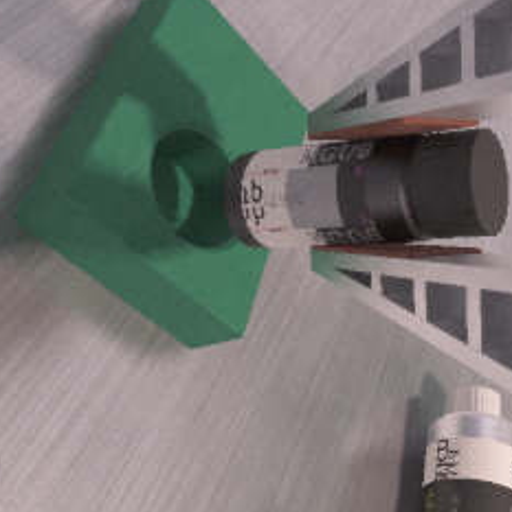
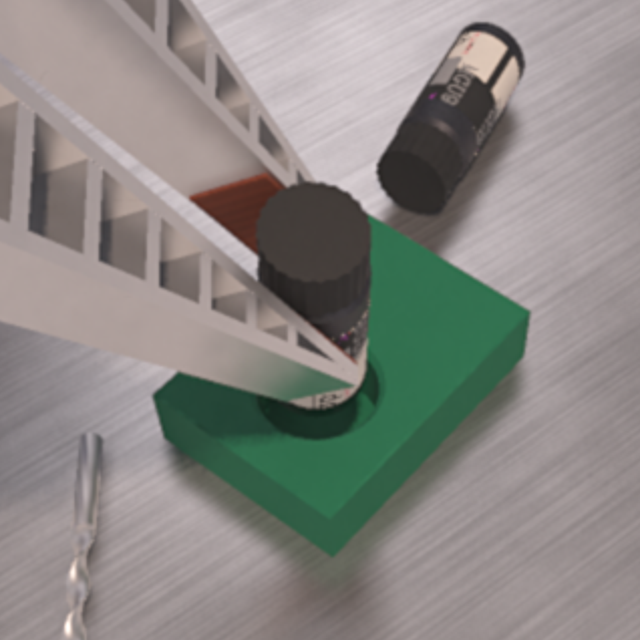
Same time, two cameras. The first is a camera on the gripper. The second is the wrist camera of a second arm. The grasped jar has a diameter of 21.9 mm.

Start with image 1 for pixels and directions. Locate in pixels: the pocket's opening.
(203, 185)
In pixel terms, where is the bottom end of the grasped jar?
(247, 200)
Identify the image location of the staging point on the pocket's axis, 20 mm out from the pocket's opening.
(266, 161)
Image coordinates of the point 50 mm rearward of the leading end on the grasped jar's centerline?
(451, 184)
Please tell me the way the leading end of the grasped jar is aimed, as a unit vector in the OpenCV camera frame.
[-0.86, 0.06, 0.50]
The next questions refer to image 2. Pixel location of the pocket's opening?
(317, 384)
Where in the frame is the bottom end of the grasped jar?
(315, 376)
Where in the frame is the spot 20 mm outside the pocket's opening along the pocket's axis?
(312, 328)
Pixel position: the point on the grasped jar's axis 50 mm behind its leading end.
(314, 255)
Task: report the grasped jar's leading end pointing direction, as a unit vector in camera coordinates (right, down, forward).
[-0.08, 0.28, 0.96]
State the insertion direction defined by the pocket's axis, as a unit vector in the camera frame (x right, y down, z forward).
[-0.02, 0.47, 0.88]
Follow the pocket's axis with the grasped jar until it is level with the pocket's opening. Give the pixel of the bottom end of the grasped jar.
(318, 408)
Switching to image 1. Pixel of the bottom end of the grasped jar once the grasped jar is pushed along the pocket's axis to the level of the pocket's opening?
(210, 213)
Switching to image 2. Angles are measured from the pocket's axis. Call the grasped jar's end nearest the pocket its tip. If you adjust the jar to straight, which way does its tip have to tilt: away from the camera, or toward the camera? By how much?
Toward the camera, 12 degrees
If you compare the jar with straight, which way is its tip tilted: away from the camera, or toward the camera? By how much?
Away from the camera, 12 degrees
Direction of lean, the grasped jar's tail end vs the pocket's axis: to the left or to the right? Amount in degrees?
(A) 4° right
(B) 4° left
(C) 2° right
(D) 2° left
C
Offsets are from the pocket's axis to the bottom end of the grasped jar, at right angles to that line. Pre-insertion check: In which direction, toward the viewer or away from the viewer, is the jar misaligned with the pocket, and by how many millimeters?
Toward the viewer, 6.9 mm
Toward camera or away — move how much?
6.9 mm away from the camera.
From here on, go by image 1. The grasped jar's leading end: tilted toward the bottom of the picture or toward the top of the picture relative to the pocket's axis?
up
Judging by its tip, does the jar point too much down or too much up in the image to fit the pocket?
up
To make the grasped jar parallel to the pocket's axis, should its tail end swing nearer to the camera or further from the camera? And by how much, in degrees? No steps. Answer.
0°
